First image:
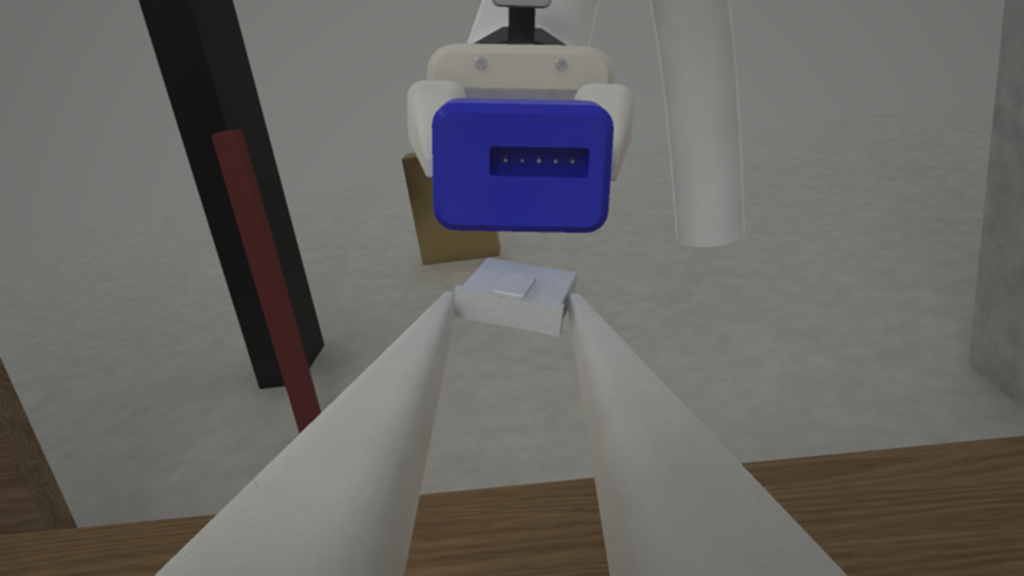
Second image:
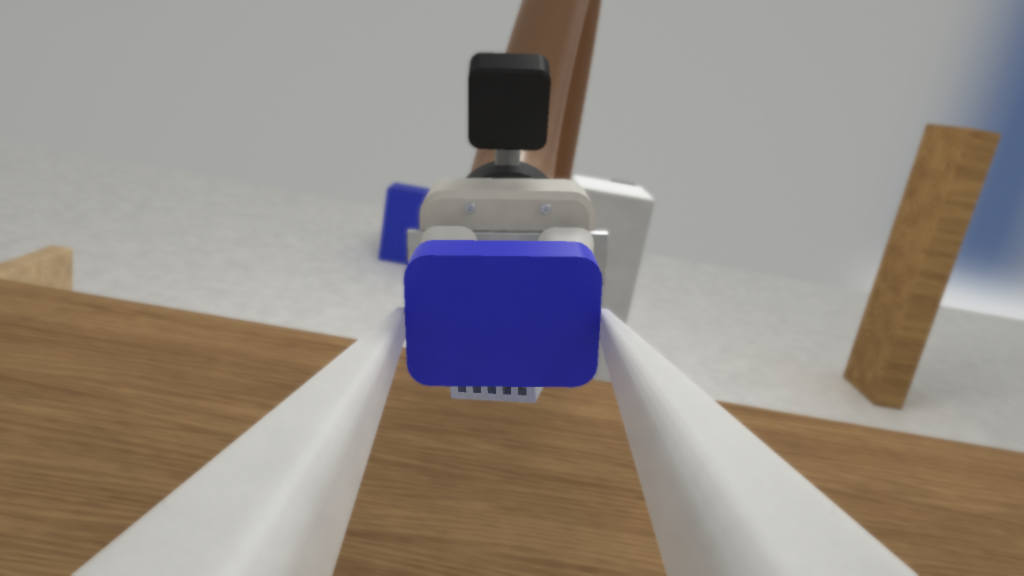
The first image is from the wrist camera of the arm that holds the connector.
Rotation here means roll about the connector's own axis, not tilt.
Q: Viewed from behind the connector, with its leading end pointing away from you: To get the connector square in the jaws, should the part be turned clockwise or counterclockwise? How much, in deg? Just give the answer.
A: 4° counterclockwise
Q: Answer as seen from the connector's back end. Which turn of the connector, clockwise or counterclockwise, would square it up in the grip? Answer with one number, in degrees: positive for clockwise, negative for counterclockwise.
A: -4
